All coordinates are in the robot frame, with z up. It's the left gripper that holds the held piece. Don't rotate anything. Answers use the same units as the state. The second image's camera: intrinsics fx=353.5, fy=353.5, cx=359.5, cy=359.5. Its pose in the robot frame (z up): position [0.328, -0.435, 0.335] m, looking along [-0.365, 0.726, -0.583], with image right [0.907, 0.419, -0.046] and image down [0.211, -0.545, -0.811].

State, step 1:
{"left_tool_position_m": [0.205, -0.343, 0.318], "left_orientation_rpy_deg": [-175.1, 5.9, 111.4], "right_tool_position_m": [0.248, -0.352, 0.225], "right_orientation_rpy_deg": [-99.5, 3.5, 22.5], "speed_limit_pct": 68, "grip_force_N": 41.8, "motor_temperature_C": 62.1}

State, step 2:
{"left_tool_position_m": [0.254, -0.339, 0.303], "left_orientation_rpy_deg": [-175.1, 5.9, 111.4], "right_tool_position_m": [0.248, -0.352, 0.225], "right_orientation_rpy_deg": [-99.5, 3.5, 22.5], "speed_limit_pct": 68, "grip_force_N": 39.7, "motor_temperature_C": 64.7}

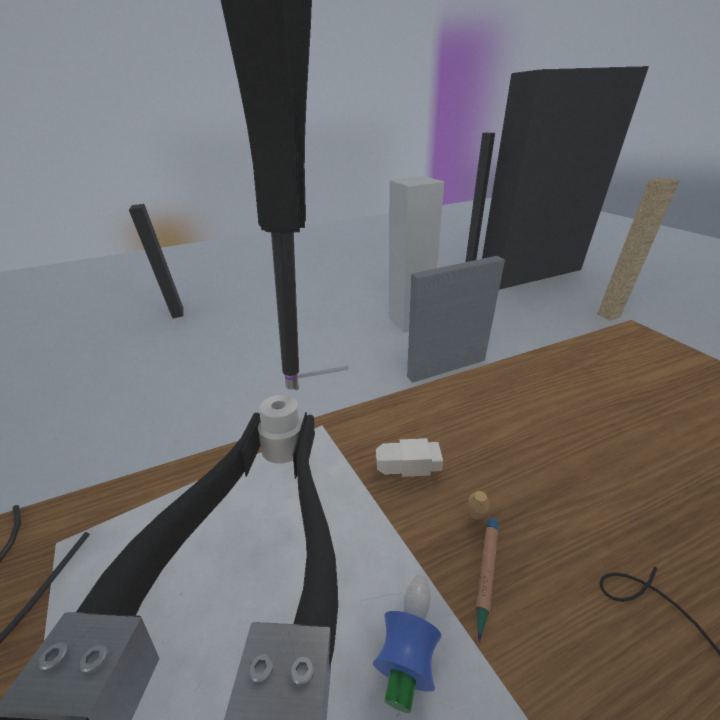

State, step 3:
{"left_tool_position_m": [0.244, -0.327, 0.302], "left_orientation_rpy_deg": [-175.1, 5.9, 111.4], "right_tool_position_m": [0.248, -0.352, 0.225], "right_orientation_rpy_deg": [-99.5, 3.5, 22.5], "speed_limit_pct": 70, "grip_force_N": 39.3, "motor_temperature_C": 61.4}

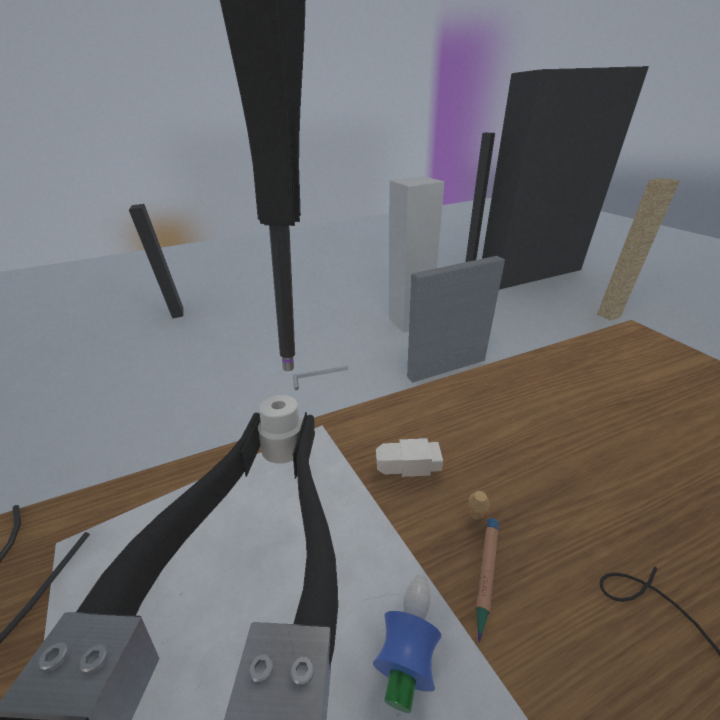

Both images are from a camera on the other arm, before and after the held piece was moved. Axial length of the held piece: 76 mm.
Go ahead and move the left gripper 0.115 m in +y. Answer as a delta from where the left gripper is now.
[0.000, 0.115, 0.000]

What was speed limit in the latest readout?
70%
